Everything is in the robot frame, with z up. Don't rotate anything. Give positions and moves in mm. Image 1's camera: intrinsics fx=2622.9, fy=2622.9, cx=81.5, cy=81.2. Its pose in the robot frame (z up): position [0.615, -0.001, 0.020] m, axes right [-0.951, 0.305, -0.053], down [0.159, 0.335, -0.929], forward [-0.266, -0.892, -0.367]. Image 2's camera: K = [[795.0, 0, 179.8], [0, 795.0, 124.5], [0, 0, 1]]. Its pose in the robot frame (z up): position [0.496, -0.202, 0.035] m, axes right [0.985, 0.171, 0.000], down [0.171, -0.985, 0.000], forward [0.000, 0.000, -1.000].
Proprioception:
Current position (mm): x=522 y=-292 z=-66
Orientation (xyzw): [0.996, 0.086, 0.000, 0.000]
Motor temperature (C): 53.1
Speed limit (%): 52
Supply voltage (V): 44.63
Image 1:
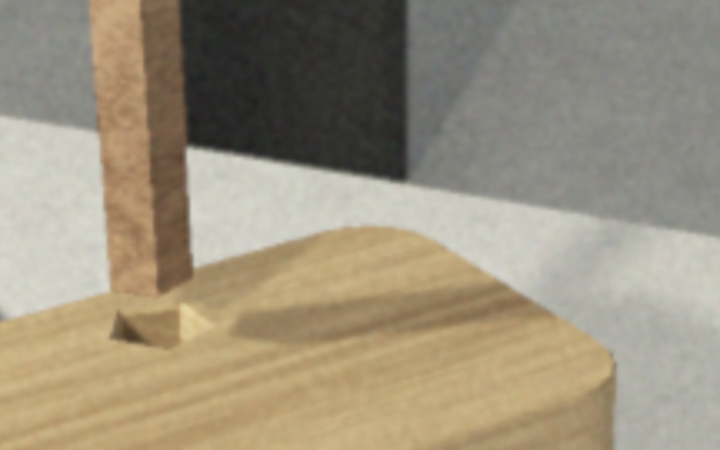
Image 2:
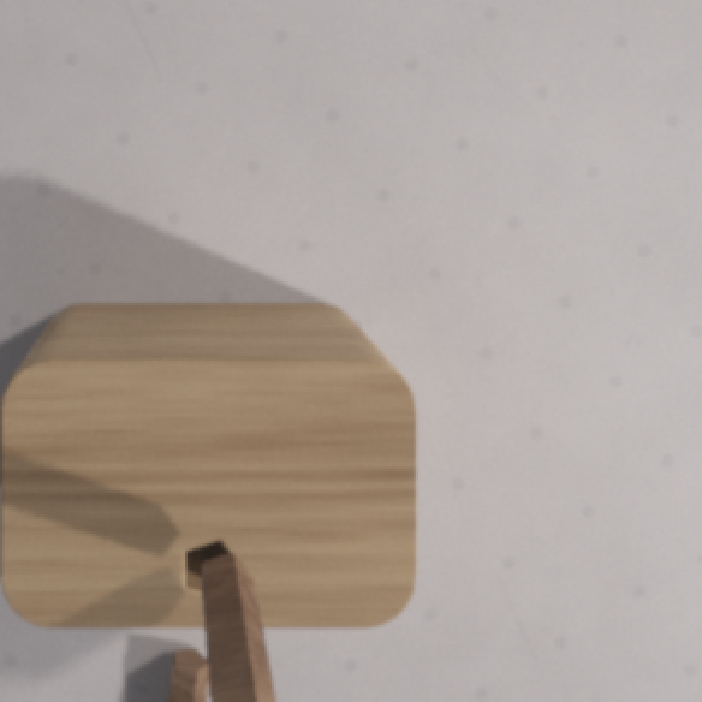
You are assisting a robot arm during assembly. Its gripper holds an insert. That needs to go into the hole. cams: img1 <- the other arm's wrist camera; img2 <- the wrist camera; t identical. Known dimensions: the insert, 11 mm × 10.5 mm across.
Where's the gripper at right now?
x=522 y=-292 z=-66
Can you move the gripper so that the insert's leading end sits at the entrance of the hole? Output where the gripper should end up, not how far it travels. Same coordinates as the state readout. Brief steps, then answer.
Now at x=522 y=-292 z=-66
Move by x=-2 y=-4 z=-9
x: 522 - 2 = 520
y: -292 - 4 = -296
z: -66 - 9 = -75
Answer: x=520 y=-296 z=-75
